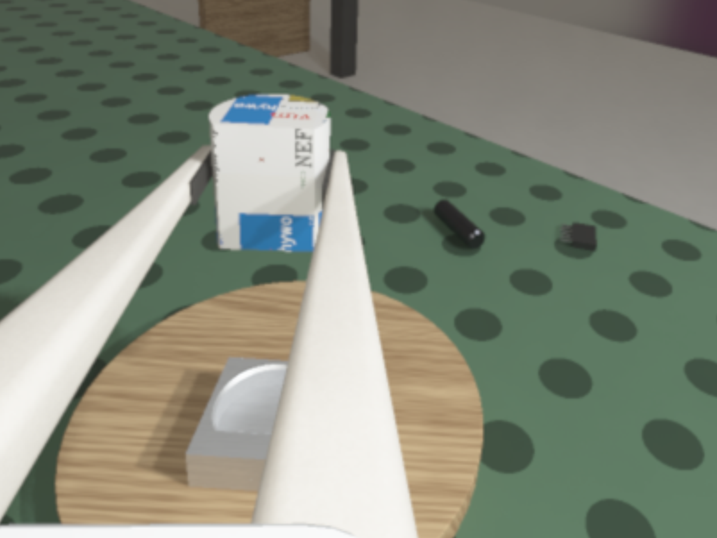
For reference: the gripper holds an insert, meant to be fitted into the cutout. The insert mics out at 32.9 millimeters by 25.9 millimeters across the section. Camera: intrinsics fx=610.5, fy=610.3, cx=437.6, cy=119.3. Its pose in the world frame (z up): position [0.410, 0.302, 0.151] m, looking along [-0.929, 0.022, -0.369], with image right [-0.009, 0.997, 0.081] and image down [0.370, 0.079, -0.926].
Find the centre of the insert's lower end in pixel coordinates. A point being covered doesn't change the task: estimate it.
[273, 232]

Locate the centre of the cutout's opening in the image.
[269, 405]

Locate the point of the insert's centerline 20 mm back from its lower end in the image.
[272, 174]

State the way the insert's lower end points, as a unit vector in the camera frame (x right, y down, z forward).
[-0.08, 0.93, 0.37]

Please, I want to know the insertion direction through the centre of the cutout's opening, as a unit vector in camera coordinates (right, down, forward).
[-0.08, 0.93, 0.37]

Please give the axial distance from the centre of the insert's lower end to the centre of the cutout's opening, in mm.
63.6

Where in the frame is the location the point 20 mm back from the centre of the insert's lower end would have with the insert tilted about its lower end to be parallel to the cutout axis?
[272, 174]

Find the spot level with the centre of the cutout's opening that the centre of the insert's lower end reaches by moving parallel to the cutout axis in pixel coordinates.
[276, 390]

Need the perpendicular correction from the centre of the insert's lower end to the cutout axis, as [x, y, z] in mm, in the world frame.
[6.6, -0.7, 0.0]

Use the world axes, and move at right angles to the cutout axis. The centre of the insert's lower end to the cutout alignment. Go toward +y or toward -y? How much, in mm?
0.7 mm -y

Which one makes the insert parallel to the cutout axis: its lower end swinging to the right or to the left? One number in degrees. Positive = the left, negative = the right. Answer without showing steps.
0

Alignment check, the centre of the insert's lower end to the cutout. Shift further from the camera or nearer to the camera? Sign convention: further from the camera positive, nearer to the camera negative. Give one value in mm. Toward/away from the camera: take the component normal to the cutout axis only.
-6.1

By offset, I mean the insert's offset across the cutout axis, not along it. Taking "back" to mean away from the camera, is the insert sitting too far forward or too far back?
too far back

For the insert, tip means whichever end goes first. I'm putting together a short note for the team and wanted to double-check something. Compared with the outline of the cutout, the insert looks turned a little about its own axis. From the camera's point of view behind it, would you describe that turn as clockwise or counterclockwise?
Counterclockwise

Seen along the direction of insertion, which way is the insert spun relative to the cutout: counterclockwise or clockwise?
It's spun counterclockwise.
